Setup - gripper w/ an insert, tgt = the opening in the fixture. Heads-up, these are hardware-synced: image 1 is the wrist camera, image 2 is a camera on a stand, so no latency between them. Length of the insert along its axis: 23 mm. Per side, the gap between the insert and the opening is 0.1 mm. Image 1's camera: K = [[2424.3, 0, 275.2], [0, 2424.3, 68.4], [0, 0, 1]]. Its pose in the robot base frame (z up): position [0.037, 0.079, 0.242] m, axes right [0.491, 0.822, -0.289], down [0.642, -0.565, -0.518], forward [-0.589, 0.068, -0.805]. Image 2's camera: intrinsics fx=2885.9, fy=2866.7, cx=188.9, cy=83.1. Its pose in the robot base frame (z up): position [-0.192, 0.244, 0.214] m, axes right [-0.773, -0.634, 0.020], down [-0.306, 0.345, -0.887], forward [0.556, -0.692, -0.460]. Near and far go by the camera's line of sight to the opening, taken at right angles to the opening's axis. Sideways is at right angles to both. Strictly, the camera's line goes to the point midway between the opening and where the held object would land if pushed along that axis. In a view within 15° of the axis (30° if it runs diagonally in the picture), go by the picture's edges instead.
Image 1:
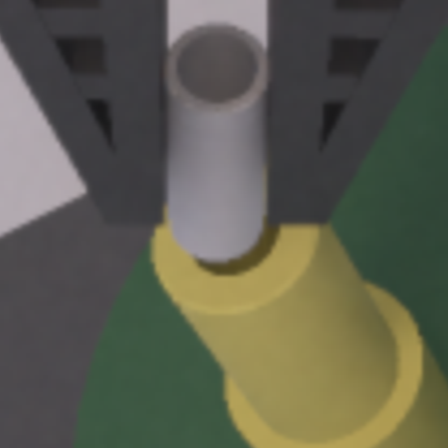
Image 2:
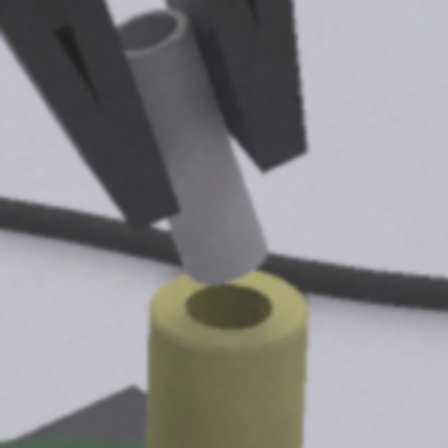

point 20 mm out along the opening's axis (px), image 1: (147, 101)
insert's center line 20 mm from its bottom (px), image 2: (155, 60)
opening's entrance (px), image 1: (233, 233)
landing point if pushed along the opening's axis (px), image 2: (225, 301)
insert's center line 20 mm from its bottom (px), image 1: (217, 87)
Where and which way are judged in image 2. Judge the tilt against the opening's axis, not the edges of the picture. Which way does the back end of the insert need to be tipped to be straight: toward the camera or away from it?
The back end needs to be tipped away from the camera.
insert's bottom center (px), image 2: (226, 258)
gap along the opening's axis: 4.2 mm
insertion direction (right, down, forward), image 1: [0.29, 0.52, 0.81]
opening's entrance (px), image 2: (229, 306)
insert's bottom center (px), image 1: (216, 218)
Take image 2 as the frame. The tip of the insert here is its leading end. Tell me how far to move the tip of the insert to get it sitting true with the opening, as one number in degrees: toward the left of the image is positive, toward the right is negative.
18°
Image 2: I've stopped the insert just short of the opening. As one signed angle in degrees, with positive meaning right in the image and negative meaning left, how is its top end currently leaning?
-18°
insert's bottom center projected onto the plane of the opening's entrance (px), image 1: (233, 243)
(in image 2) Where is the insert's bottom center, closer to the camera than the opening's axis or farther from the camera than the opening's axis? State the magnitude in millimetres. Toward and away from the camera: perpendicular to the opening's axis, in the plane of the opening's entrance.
farther, 0.9 mm
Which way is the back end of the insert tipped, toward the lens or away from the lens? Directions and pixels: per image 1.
Toward the lens
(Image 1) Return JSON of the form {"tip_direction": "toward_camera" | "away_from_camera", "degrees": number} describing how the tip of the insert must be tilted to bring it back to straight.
{"tip_direction": "toward_camera", "degrees": 12}
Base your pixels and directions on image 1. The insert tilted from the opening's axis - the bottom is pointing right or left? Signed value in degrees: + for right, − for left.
-14
